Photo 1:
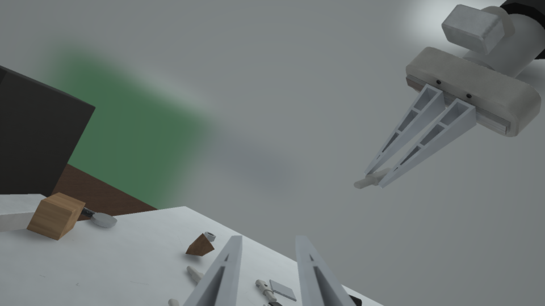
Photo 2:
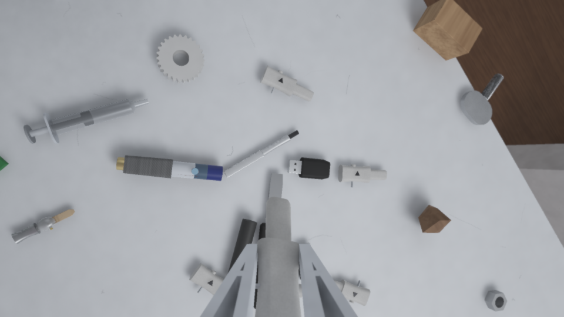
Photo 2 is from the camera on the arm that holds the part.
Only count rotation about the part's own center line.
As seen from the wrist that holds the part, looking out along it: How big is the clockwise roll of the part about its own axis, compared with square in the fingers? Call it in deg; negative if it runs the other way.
20.7
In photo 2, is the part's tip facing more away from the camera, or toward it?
away
